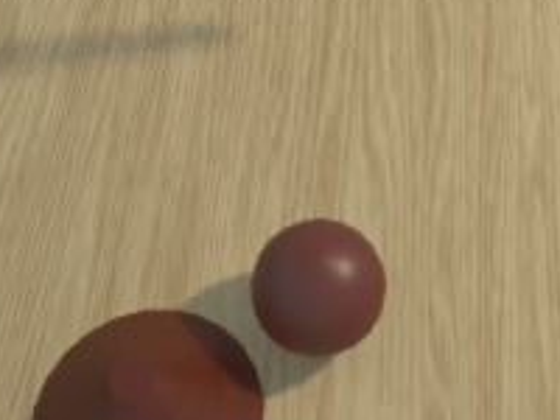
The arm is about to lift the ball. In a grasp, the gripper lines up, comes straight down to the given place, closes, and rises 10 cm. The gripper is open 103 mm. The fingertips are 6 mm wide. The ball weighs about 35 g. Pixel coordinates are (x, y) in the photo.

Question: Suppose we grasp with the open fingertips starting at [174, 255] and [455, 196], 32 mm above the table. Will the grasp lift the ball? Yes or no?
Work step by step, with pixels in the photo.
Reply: Way in: clear.
The fingers overlap it by 9 mm from their tips.
They meet a corner or a slope.
That's too steep for friction to hold.
Answer: No
